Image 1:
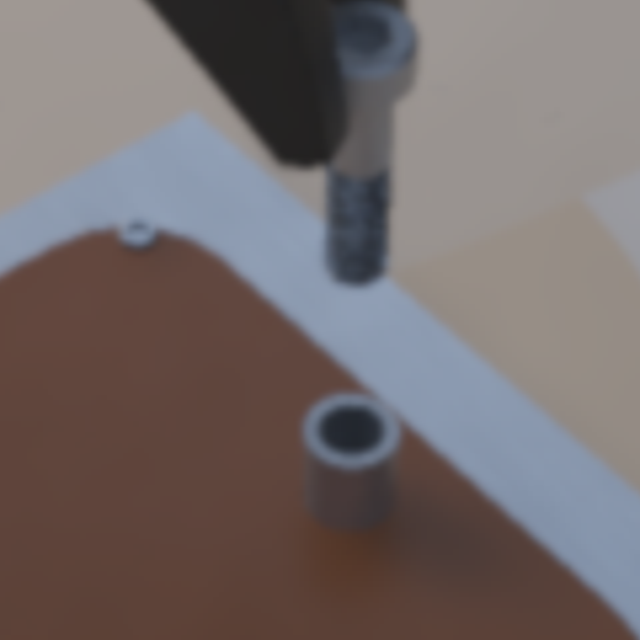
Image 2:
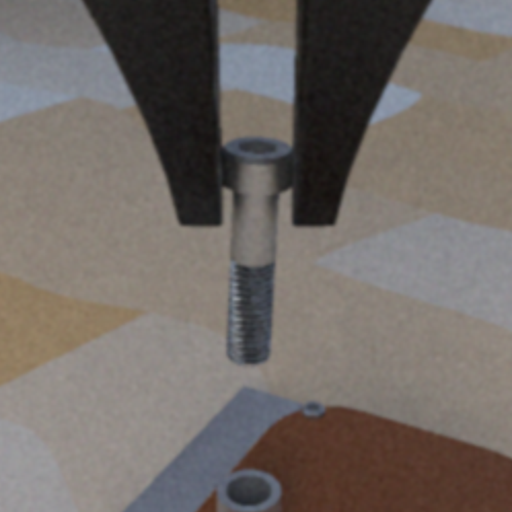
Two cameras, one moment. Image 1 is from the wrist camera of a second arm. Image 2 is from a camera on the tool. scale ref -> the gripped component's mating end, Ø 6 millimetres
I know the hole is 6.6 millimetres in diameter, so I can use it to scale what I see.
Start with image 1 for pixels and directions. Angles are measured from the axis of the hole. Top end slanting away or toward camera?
toward
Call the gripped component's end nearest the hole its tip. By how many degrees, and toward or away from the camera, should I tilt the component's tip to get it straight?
3 degrees, toward the camera.
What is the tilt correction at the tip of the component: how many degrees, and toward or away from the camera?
3° toward the camera
